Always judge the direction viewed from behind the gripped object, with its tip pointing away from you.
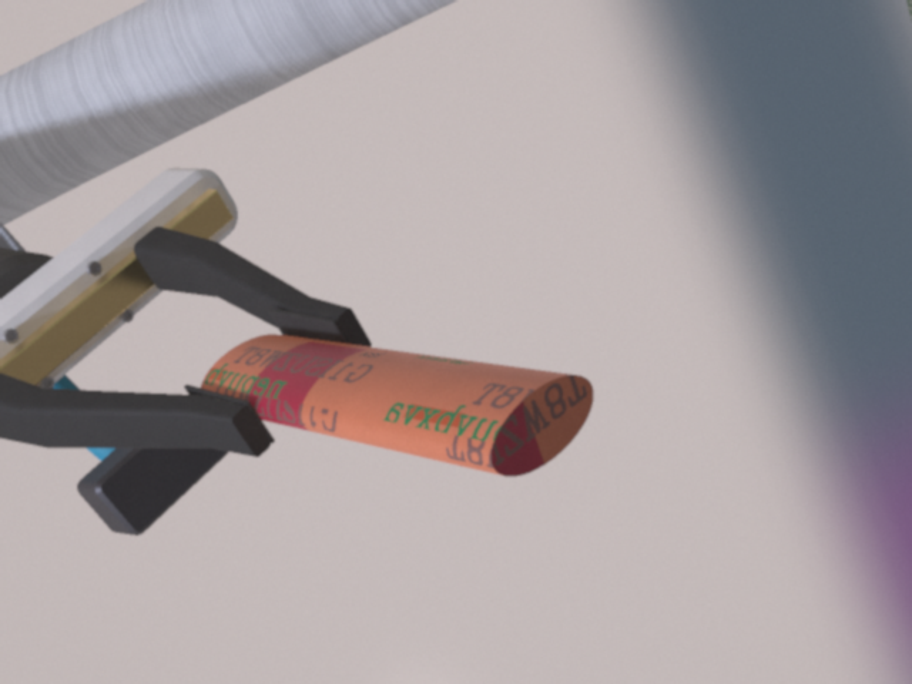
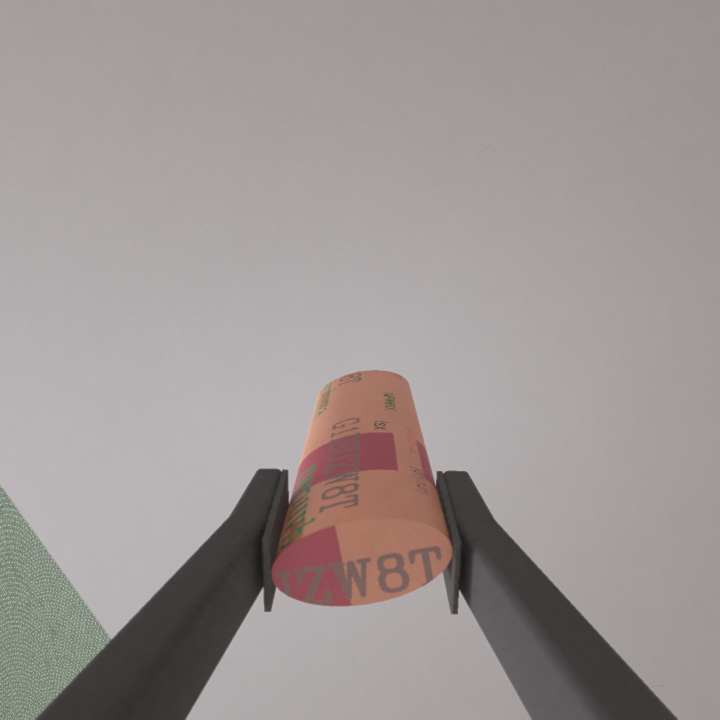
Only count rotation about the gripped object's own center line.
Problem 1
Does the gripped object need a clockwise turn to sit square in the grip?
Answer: yes

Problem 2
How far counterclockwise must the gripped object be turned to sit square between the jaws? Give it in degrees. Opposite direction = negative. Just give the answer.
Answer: -11
